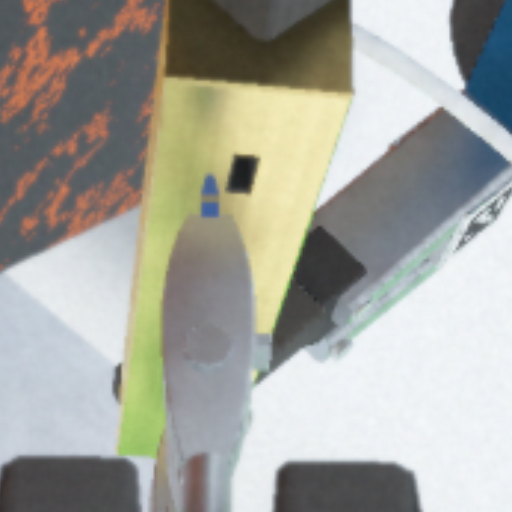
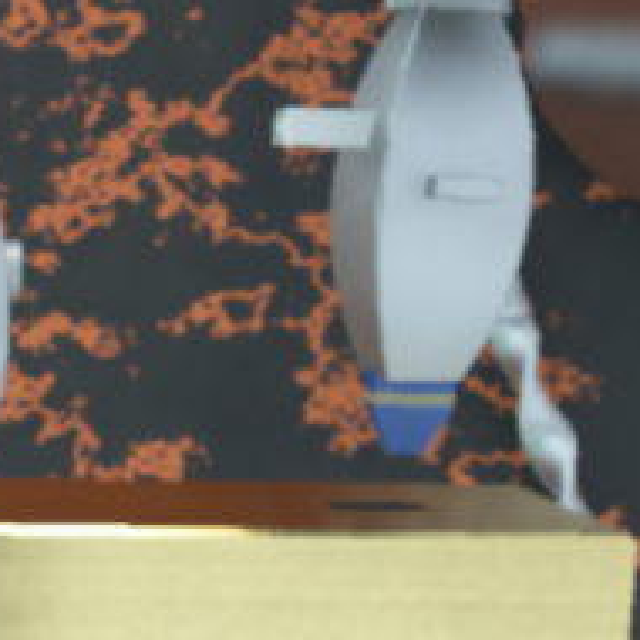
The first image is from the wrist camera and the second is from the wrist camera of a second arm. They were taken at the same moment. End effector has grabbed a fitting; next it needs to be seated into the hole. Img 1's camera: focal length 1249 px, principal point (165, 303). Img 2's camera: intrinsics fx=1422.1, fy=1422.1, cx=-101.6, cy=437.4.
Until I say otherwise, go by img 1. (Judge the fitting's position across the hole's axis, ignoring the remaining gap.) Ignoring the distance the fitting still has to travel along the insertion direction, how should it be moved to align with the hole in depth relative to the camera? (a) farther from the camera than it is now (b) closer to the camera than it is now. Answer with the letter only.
a
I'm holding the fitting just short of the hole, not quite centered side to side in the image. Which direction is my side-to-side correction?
Rightward.
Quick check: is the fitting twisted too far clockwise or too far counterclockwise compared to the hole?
counterclockwise
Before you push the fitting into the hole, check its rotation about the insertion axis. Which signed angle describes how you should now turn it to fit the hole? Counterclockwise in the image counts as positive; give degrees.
-6°
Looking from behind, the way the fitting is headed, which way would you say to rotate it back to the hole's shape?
Clockwise.
